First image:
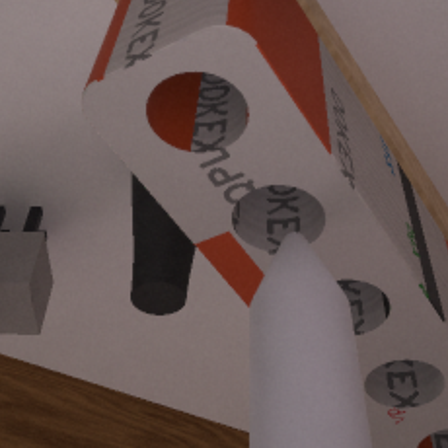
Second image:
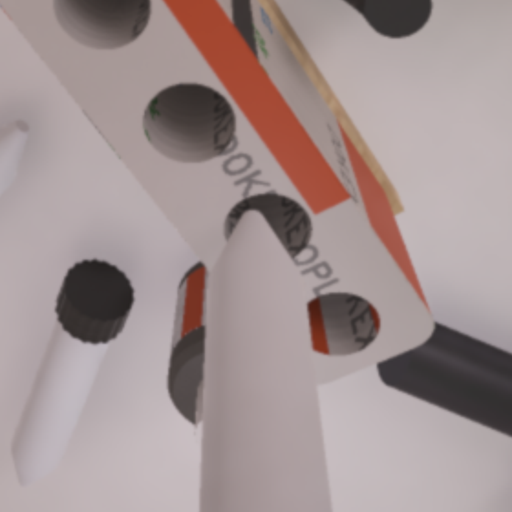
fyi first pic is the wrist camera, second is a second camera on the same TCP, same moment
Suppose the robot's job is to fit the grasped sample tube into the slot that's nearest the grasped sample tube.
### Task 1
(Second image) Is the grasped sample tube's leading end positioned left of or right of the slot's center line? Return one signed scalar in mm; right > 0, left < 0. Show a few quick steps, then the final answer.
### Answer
Tip at [252, 218], slot at [267, 229]
Gap along the axis ≈ 1.4 mm
Pushed straight in, it lands at [252, 213]
Its miss has a component of 14.0 px left
Scale that way ≈ 4.57 px/mm
Offset = 14.0 / 4.57 = 3.1 mm
So: -3.1
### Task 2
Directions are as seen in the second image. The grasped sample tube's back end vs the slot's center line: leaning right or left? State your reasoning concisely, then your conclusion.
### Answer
Tip at [252, 218]
50 mm back along its center line: [264, 489]
If it were straight, that would be at [273, 473]
The difference has a component of 10.5 px left
At about 7.04 px/mm, that's 10.5 / 7.04 = 1.5 mm
Its back end leans asin(1.5 / 50) = 2° that way, so its tip points right
So: left
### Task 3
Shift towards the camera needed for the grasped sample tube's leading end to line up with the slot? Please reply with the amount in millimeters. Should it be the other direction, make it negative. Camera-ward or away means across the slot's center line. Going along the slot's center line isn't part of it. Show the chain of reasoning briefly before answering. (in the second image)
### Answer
The second image: tip at [252, 218], slot at [267, 229]
The first image: tip at [294, 240], slot at [278, 219]
Let g be the gap along the axis, d the offset away from the second image's camera, and s the offset to the right in the second image
s ≈ -3.1 mm
In the second image it looks -2.4 mm out along the axis: 0.67 g + 0.74 d + 0.01 s = -2.4
In the first image it looks 4.0 mm out along the axis: 0.75 g - 0.66 d + 0.02 s = 4.0
Solving: g = 1.4 mm, d = -4.5 mm
So: -4.5
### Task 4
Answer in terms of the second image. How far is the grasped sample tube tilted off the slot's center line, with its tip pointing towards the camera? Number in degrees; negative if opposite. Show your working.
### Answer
Tip at [252, 218]
50 mm back along its center line: [264, 489]
If it were straight, that would be at [273, 473]
The difference has a component of 17.3 px away from the camera
At about 4.85 px/mm, that's 17.3 / 4.85 = 3.6 mm
Its back end leans asin(3.6 / 50) = 4° that way, so its tip points towards the camera
So: 4
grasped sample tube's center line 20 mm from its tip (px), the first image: [301, 327]
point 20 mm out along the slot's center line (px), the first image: [279, 309]
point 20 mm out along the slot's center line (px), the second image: [276, 307]
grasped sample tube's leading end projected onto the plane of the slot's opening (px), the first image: [294, 235]
